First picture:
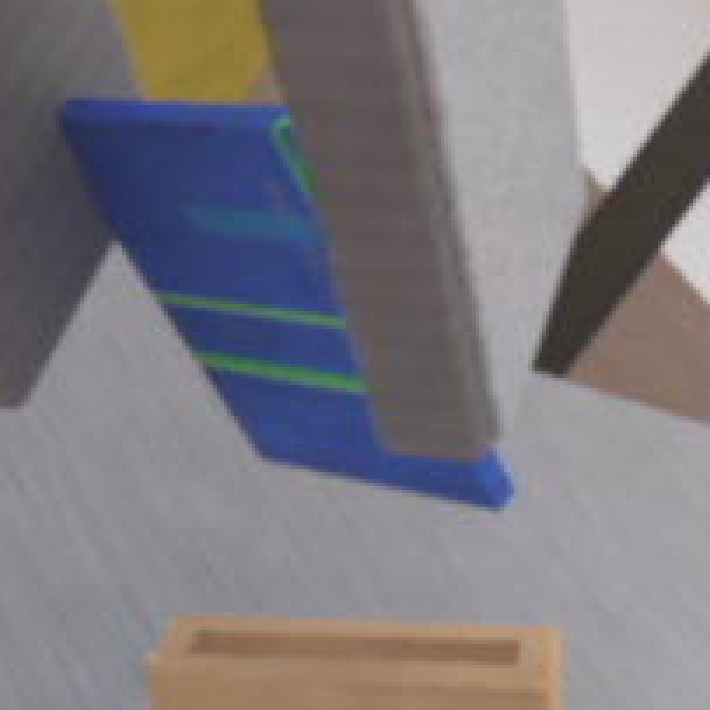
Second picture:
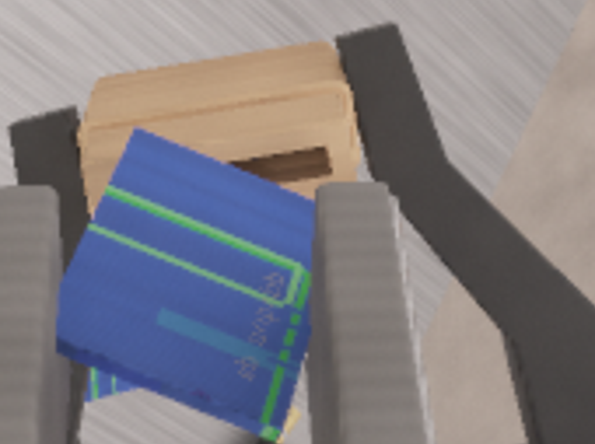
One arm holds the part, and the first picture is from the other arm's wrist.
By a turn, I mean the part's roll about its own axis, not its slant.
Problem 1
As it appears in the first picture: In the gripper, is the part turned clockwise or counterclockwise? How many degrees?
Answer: 18° clockwise
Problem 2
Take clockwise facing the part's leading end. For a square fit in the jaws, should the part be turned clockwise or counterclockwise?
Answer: Clockwise
